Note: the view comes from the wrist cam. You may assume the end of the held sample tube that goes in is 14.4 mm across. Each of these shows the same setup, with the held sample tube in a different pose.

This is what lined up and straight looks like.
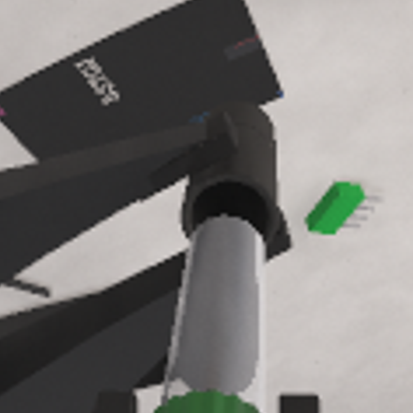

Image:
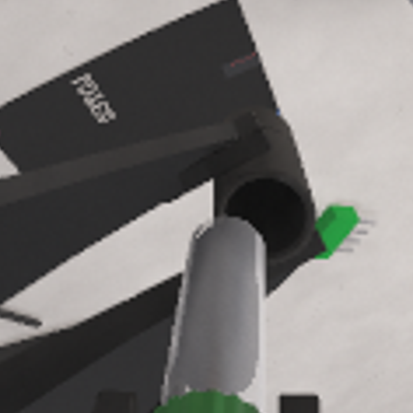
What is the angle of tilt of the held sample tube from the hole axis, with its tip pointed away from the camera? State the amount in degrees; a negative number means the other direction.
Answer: -3
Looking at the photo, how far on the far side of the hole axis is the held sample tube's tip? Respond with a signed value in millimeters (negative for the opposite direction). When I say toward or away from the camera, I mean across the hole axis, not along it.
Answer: 3
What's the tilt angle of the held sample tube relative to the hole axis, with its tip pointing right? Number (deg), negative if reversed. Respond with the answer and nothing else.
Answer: 3
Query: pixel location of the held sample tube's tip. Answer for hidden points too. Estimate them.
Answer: (226,247)
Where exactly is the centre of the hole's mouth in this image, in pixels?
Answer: (264,218)
